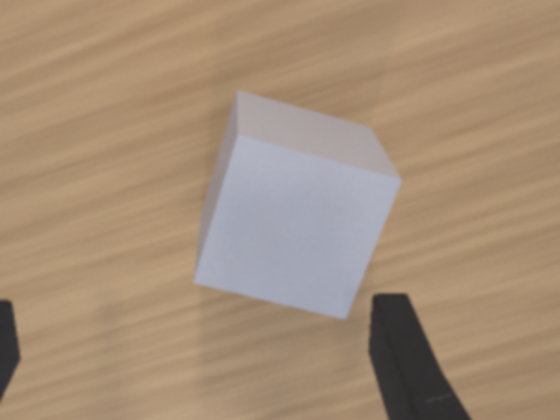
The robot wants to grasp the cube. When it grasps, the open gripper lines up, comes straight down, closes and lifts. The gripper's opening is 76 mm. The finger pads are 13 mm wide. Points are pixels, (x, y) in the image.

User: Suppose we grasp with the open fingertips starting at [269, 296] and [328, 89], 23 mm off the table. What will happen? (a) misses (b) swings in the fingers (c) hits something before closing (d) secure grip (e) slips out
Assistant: d
